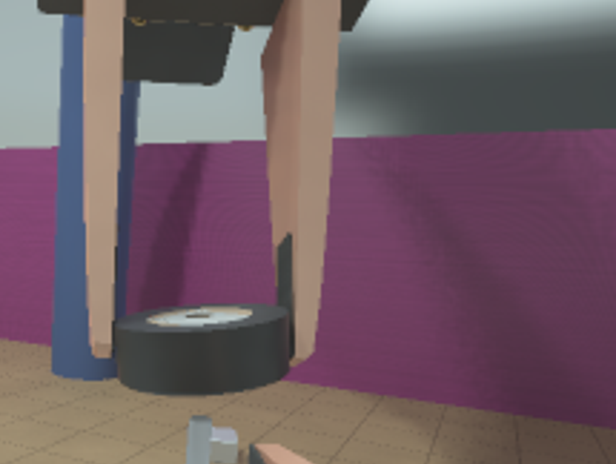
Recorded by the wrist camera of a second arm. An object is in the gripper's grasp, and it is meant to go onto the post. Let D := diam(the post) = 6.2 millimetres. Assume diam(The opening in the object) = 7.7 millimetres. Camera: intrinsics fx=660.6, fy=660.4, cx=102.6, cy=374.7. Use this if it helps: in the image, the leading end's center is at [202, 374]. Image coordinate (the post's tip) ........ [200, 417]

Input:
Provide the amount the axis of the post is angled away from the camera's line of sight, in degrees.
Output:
75°
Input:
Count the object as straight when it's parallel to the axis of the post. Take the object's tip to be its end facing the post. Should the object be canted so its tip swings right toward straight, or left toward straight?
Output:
Left
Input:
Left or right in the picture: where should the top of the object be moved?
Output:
Right
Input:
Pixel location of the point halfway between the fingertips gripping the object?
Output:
[199, 358]
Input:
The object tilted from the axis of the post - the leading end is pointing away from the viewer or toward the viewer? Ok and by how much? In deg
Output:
away, 3°
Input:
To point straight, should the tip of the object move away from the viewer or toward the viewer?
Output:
toward
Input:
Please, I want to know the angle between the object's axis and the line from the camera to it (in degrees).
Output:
76°
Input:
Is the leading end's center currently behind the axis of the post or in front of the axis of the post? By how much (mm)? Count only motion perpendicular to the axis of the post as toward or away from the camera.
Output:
Unclear from this view: probably between 1 mm in front and 11 mm behind. A closer look or another angle would help.
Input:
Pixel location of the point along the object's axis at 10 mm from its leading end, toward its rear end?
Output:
[200, 337]
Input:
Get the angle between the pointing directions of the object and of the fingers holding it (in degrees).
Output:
25°
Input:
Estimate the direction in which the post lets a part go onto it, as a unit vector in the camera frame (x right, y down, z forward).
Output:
[-0.05, 0.98, 0.20]
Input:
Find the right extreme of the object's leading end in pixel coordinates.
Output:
[289, 370]
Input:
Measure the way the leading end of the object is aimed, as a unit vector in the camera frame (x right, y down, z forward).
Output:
[0.09, 0.97, 0.23]
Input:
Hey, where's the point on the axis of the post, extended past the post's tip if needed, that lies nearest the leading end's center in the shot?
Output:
[204, 375]
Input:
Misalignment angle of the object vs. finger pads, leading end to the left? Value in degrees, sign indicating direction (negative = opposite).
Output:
-8
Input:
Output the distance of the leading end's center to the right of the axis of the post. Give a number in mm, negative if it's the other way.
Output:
0
